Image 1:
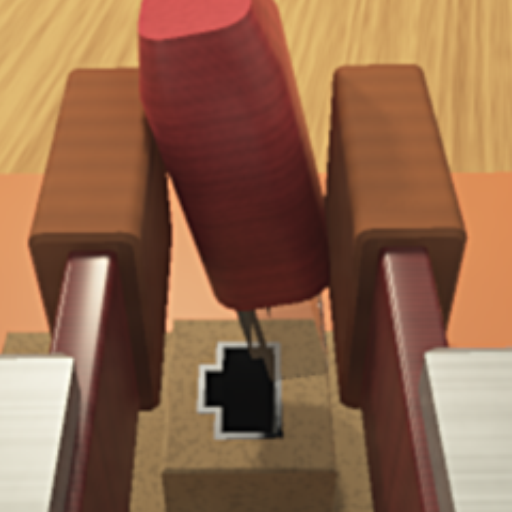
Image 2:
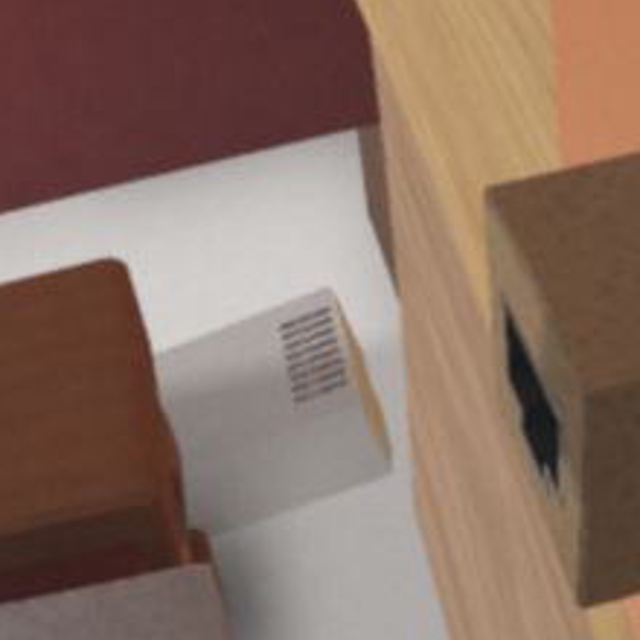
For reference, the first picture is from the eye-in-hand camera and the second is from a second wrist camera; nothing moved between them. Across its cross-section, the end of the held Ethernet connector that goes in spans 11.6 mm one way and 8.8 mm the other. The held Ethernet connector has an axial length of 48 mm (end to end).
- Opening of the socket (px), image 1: (248, 388)
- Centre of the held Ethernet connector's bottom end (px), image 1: (298, 335)
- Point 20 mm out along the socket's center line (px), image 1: (248, 288)
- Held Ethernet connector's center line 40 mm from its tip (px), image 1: (217, 68)
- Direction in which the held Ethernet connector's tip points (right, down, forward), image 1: [0.22, 0.80, 0.55]
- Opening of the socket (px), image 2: (532, 398)
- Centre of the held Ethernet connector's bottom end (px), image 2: (362, 376)
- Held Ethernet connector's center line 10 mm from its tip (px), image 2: (219, 429)
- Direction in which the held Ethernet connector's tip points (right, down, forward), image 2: [0.87, -0.36, -0.33]
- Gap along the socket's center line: 11.4 mm
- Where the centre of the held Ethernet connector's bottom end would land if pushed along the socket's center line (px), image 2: (532, 335)
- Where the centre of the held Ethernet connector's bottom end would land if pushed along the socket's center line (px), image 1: (295, 389)

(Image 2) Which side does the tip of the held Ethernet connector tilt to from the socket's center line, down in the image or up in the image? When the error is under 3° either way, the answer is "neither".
Up

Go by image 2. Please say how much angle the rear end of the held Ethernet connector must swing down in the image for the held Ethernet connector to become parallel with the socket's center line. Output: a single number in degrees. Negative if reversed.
-7.3

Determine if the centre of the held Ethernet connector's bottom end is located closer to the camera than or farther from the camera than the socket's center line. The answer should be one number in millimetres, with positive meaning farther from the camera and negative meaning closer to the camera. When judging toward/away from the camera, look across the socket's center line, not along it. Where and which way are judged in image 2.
-4.2

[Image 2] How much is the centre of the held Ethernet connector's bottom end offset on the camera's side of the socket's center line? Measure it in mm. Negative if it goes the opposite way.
4.2

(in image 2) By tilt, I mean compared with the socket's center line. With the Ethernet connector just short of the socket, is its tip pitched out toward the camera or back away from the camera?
Out toward the camera
